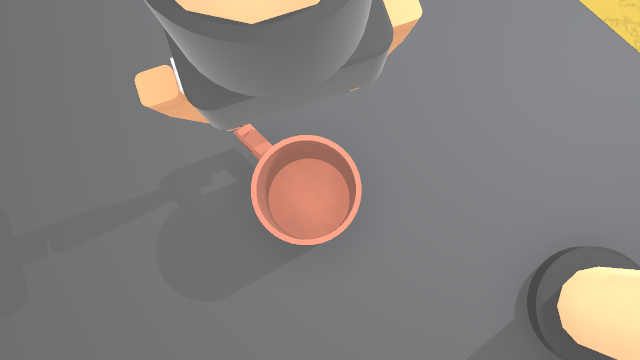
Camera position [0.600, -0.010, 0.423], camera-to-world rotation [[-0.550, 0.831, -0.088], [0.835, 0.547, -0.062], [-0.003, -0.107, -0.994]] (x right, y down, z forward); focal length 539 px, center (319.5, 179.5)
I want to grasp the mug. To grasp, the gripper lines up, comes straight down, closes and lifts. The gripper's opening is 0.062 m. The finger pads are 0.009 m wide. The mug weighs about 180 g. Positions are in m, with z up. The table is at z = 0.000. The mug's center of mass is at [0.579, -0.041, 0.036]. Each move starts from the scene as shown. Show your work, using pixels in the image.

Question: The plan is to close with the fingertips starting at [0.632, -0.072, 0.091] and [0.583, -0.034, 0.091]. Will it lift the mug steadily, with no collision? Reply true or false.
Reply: Open fingertips: [209, 224] and [305, 192]
Their height above the table: 0.091 m
Way in: clear.
Between the pads: nothing. They close 0.008 m short of it.
Answer: false

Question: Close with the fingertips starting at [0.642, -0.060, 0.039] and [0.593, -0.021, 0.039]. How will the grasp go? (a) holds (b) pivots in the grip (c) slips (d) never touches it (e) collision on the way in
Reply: Open fingertips: [230, 249] and [314, 221]
Their height above the table: 0.039 m
Way in: clear.
The fingers overlap it by 0.044 m from their tips.
Width at the pads: 0.008 m
Once gripped, the pads press on it head-on.
Weight: about 180 g
Center of mass: [301, 189], 0.035 m horizontally from the middle of where it's gripped
The pads can hold that.
Answer: a

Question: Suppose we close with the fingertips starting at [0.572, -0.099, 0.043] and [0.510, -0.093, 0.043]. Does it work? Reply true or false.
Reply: Open fingertips: [239, 135] and [295, 70]
Their height above the table: 0.043 m
Way in: a finger hits the mug at [237, 131].
Answer: false

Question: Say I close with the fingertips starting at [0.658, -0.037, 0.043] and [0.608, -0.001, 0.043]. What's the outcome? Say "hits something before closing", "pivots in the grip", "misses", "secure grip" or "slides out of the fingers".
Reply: Open fingertips: [244, 287] and [327, 254]
Their height above the table: 0.043 m
Way in: clear.
Between the pads: nothing. They close 0.004 m to the side of it.
Answer: misses

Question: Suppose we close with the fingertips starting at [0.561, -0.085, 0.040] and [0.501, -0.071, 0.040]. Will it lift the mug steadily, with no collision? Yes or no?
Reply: Open fingertips: [264, 134] and [327, 77]
Their height above the table: 0.040 m
Way in: a finger hits the mug at [257, 134].
Answer: No
